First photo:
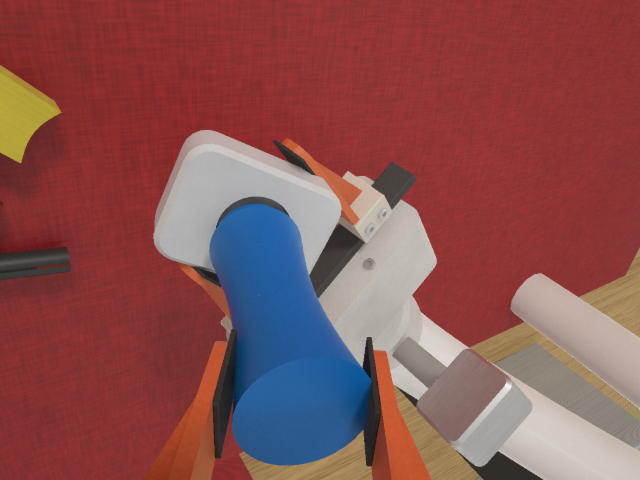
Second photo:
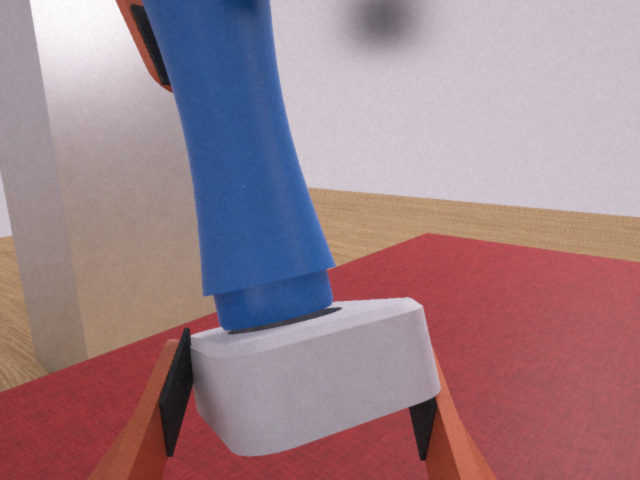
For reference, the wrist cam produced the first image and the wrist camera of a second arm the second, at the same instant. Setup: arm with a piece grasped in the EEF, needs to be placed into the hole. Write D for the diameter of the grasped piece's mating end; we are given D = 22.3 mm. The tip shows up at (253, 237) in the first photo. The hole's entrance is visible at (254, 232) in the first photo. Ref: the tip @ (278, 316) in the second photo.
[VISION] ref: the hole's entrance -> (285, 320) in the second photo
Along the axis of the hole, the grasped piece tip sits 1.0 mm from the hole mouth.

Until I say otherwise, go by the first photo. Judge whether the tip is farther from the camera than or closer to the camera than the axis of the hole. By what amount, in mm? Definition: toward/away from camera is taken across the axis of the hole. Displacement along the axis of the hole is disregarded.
0.9 mm farther

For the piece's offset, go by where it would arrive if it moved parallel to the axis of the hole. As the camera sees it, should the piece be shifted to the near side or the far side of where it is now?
the near side

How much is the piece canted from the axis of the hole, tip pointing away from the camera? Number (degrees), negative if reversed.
-1
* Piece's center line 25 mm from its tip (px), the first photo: (266, 282)
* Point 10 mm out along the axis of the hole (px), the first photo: (259, 247)
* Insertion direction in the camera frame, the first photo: [-0.25, -0.45, 0.86]
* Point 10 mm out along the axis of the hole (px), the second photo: (274, 269)
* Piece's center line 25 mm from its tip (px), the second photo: (250, 190)
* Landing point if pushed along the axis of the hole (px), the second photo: (279, 321)
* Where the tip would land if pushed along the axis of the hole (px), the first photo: (252, 235)

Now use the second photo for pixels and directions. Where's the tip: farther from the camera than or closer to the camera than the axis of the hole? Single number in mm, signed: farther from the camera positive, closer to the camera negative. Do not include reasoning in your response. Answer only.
-0.3

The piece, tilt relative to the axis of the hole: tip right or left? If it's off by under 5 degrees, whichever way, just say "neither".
neither
